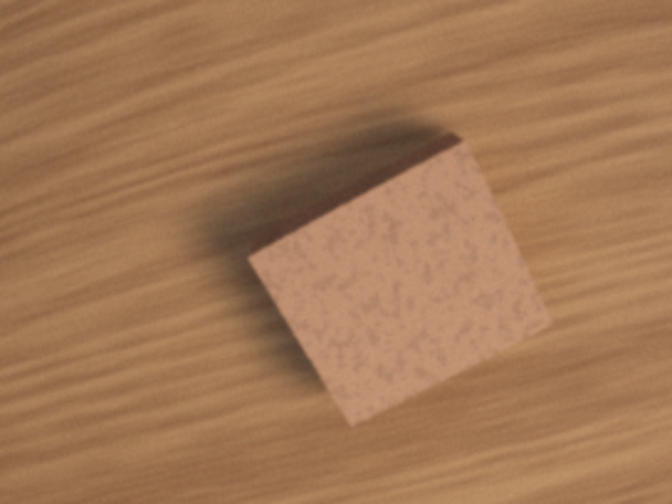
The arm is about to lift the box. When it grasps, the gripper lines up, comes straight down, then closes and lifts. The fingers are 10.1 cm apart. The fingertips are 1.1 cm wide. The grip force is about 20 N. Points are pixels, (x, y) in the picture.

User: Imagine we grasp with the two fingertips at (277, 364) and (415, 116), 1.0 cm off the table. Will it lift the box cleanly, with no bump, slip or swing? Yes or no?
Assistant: No
